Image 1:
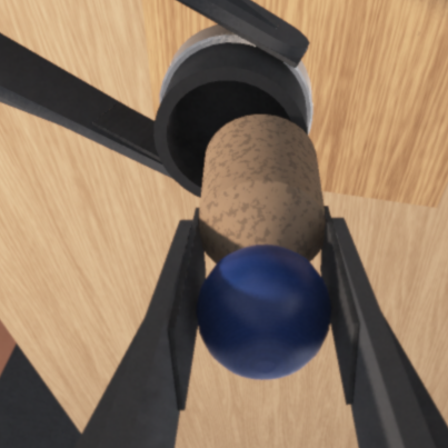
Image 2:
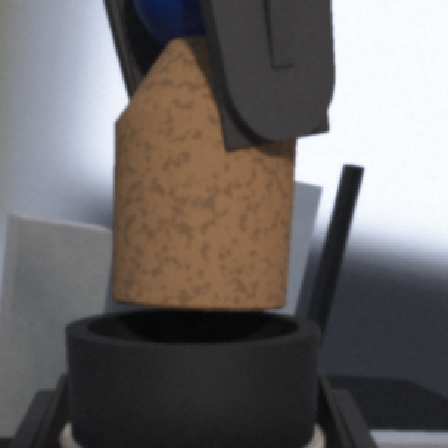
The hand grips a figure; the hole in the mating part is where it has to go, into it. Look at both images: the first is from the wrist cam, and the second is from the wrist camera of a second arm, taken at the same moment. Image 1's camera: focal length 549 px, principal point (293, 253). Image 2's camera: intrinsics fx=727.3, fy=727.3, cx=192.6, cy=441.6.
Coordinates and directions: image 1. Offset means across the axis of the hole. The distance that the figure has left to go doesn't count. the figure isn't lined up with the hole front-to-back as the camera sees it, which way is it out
back, away from the camera
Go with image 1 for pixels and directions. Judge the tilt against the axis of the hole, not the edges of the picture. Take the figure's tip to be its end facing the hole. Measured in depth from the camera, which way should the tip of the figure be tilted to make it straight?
Away from the camera
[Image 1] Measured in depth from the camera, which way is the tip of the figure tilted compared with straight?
Toward the camera
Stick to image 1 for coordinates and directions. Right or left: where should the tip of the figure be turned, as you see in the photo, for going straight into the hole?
right
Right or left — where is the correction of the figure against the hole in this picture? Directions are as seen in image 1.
Left
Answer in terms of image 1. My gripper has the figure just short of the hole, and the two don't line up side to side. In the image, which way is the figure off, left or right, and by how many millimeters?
Right, 7.2 mm
